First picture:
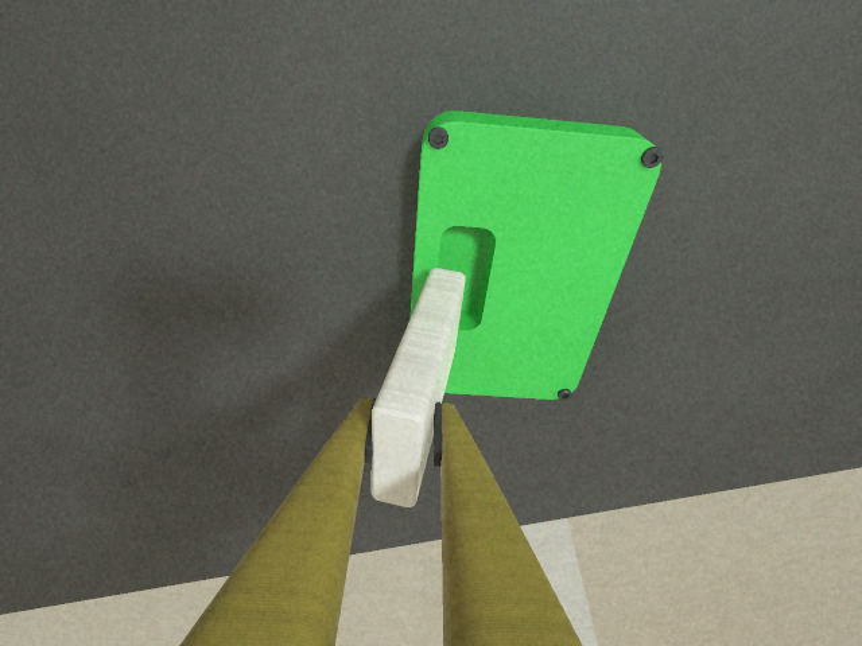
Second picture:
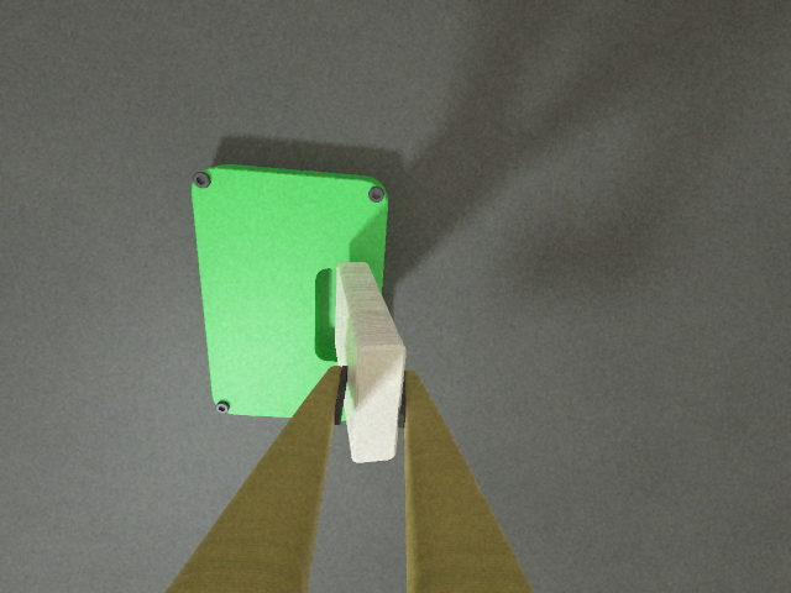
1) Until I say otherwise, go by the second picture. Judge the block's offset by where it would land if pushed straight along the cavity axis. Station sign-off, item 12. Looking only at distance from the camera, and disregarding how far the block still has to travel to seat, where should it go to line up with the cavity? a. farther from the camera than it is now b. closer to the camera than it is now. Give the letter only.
a
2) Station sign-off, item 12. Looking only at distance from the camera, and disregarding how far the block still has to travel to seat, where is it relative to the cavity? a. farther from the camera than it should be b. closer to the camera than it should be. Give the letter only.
b
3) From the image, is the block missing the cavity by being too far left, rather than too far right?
No
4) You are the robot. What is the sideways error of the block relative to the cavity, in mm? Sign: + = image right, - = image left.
+5 mm
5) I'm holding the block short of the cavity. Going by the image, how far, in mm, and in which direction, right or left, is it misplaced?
5 mm, right
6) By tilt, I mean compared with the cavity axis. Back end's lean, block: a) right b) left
a
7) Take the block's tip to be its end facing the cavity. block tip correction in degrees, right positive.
11
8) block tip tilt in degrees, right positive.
-11
